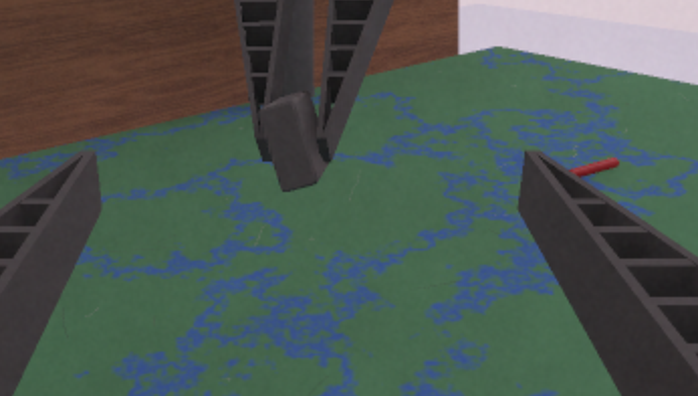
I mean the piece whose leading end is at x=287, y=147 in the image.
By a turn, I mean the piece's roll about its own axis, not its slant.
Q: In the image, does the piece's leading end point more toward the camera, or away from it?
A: Toward
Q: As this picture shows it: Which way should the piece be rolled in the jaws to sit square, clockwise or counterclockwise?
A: Clockwise
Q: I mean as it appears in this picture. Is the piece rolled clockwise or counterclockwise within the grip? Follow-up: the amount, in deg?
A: Counterclockwise, 16 degrees
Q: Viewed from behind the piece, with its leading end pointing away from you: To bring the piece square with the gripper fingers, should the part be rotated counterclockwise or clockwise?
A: Counterclockwise
